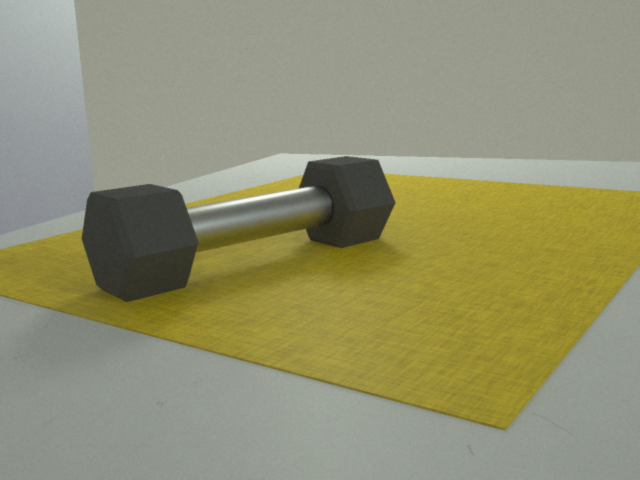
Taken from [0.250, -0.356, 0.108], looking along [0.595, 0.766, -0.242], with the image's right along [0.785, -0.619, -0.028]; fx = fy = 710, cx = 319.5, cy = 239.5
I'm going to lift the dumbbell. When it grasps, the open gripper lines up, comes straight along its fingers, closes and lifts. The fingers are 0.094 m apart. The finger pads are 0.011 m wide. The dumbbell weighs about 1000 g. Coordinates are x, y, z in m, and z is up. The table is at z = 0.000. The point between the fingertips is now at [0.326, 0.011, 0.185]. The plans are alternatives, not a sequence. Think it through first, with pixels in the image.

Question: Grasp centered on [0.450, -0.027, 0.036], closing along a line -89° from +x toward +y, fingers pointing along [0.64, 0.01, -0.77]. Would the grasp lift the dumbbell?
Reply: Open fingertips: [194, 189] and [288, 211]
Their height above the table: 0.036 m
Way in: clear.
The fingers overlap it by 0.005 m from their tips.
They meet a corner or a slope.
That's too steep for friction to hold.
Answer: No

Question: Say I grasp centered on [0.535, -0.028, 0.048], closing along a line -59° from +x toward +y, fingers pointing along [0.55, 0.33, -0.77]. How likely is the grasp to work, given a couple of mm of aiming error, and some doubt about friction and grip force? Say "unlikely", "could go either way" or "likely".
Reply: Open fingertips: [285, 160] and [430, 164]
Their height above the table: 0.048 m
Way in: clear.
The fingers overlap it by 0.007 m from their tips.
They meet a corner or a slope.
That's too steep for friction to hold.
Answer: unlikely

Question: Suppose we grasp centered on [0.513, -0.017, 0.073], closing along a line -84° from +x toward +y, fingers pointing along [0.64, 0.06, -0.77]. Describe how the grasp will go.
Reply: Open fingertips: [265, 120] and [374, 126]
Their height above the table: 0.073 m
Way in: clear.
Between the pads: nothing. They close 0.025 m short of it.
Answer: The fingers miss it, and close on air.

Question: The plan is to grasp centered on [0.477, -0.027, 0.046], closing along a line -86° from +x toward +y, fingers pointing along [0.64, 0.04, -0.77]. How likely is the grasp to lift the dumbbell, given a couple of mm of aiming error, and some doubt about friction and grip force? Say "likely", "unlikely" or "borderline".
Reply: Open fingertips: [229, 168] and [333, 184]
Their height above the table: 0.046 m
Way in: clear.
Between the pads: nothing. They close 0.008 m short of it.
Answer: unlikely

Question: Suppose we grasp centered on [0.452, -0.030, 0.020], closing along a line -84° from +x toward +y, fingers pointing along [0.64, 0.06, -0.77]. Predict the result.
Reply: Open fingertips: [196, 218] and [302, 243]
Their height above the table: 0.020 m
Way in: clear.
The fingers overlap it by 0.026 m from their tips.
Width at the pads: 0.024 m
Once gripped, the pads press on it head-on.
Weight: about 1000 g
Center of mass: [252, 218]
The pads can hold that.
Answer: It's held firmly, and lifts cleanly.

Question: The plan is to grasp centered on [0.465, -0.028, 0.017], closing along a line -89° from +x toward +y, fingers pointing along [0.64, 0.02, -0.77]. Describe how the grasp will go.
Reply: Open fingertips: [219, 217] and [316, 244]
Their height above the table: 0.017 m
Way in: clear.
The fingers overlap it by 0.030 m from their tips.
Width at the pads: 0.023 m
Once gripped, the pads press on it head-on.
Weight: about 1000 g
Center of mass: [252, 218]
The pads can hold that.
Answer: It's held firmly, and lifts cleanly.

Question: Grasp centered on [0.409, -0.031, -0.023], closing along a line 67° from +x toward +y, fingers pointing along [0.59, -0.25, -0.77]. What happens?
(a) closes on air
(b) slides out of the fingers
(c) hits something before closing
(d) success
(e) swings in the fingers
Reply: Open fingertips: [175, 295] and [191, 355]
Their height above the table: -0.023 m
Way in: a finger hits the table at [125, 261].
Answer: c
